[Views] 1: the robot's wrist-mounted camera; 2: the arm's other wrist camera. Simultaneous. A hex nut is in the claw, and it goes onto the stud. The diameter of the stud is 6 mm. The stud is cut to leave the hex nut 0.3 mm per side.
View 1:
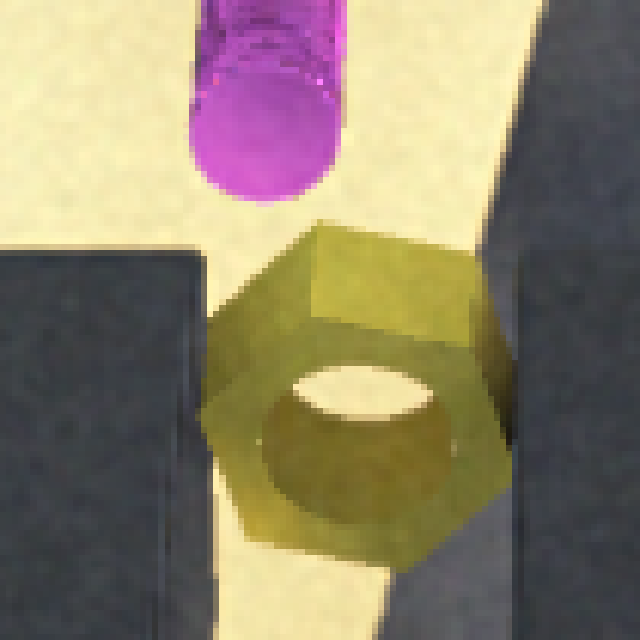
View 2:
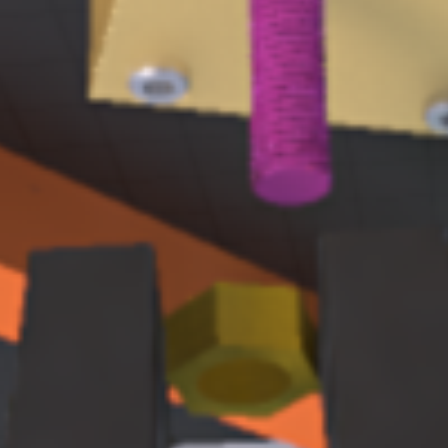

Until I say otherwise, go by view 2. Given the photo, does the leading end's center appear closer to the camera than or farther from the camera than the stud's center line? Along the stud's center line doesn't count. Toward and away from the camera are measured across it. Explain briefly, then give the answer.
View 2: leading end at (240, 319), stud at (291, 186)
View 1: leading end at (365, 341), stud at (264, 135)
Let g be the gap along the axis, d the offset away from view 2's camera, and s the offset to the right in view 2
s ≈ -3.9 mm
In view 2 it looks 9.3 mm out along the axis: 0.88 g + 0.48 d + 0.01 s = 9.3
In view 1 it looks 6.6 mm out along the axis: 0.5 g - 0.86 d + 0.06 s = 6.6
Solving: g = 11.3 mm, d = -1.3 mm
=> closer
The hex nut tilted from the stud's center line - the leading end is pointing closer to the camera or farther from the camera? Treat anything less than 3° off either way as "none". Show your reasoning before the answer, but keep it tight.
If it were straight, the hex nut would be seen about 66° from end-on
It's seen about 58° from end-on
Its back end leans 66 - 58 = 8° closer to the camera, so its leading end points farther from the camera
=> farther
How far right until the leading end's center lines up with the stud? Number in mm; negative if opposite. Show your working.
Leading end at (240, 319), stud at (291, 186)
Gap along the axis ≈ 11.3 mm
Pushed straight on, it lands at (239, 178)
Its miss has a component of 52.4 px left
Scale that way ≈ 13.59 px/mm
Offset = 52.4 / 13.59 = 3.9 mm
=> 3.9
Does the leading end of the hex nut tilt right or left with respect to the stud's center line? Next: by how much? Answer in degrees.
left, 2°
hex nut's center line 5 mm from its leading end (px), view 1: (358, 443)
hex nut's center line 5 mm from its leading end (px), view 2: (244, 381)
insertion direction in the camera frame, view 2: [0.01, -0.88, 0.47]
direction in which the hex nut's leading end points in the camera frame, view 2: [-0.03, -0.81, 0.58]
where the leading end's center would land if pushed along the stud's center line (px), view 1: (368, 168)
